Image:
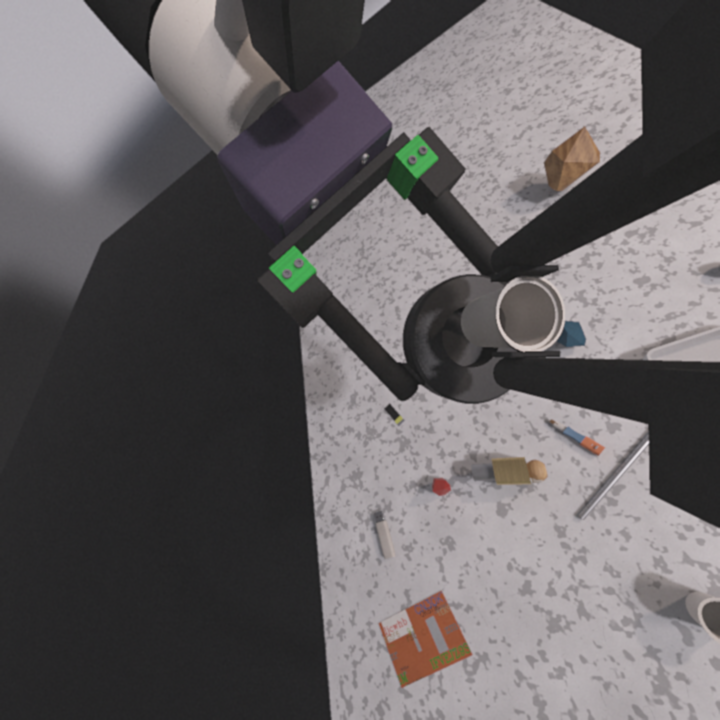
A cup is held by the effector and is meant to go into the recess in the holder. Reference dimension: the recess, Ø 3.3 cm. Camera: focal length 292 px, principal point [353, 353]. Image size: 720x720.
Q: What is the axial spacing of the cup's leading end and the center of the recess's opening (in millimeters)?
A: 11
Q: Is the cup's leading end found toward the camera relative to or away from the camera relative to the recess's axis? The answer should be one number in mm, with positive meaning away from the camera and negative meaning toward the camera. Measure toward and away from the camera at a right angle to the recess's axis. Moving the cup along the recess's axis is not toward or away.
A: 1
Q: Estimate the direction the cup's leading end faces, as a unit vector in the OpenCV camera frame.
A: [-0.16, 0.00, 0.99]
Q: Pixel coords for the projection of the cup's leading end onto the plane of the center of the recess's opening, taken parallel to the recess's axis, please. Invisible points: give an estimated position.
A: [471, 324]
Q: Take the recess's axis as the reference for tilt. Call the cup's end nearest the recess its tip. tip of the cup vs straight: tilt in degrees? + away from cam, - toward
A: -2.0°
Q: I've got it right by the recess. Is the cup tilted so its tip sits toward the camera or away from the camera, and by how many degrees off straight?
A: Tip toward the camera, 2.0°
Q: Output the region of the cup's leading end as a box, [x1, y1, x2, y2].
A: [461, 297, 506, 346]
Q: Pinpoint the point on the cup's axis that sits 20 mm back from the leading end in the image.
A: [512, 317]
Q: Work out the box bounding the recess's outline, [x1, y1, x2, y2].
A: [442, 305, 500, 367]
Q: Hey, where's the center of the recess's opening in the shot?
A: [471, 336]
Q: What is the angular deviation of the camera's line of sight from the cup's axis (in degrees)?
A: 33.7
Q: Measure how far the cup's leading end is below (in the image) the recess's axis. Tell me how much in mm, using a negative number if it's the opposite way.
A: -6
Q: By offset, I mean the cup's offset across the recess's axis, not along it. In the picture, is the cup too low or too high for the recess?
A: It's too high in the picture.
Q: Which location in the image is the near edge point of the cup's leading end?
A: [461, 325]
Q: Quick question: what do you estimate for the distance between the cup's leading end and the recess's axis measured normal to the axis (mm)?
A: 7
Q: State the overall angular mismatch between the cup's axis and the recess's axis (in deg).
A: 2.1
